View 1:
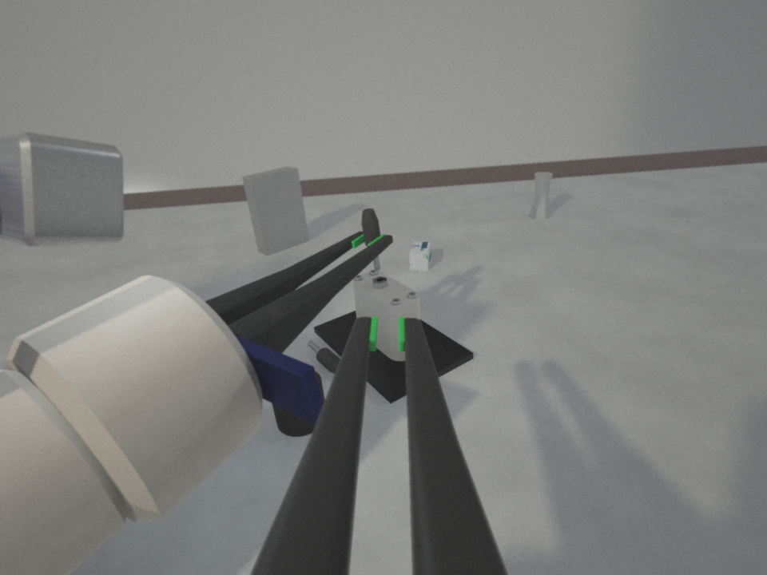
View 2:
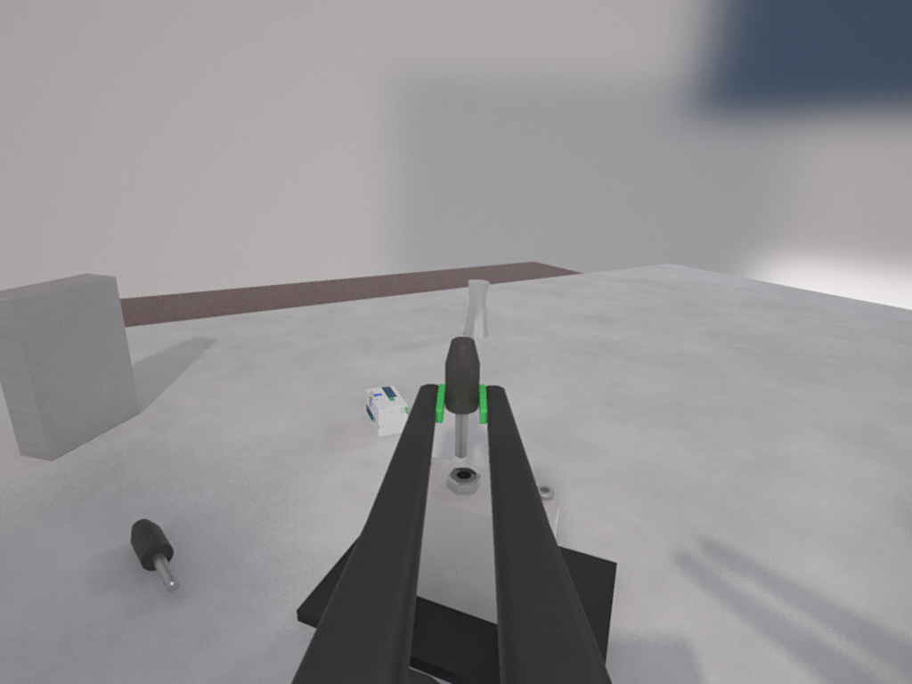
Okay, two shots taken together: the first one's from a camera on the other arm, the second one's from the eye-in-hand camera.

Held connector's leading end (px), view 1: (377, 269)
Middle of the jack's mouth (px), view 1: (379, 279)
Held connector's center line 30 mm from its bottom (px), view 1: (370, 224)
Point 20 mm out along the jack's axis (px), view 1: (377, 250)
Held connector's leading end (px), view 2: (461, 455)
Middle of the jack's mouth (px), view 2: (463, 475)
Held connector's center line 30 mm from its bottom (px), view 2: (462, 369)
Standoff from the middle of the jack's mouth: 7 mm
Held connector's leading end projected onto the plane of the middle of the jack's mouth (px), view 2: (460, 474)
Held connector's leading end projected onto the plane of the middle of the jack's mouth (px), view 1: (378, 279)

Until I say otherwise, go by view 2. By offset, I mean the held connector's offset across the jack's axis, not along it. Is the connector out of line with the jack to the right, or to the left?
left

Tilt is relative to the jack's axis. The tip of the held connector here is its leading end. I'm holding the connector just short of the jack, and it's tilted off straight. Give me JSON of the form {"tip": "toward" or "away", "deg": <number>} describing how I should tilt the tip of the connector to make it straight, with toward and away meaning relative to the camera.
{"tip": "toward", "deg": 4}

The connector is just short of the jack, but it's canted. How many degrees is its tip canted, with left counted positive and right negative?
-2°
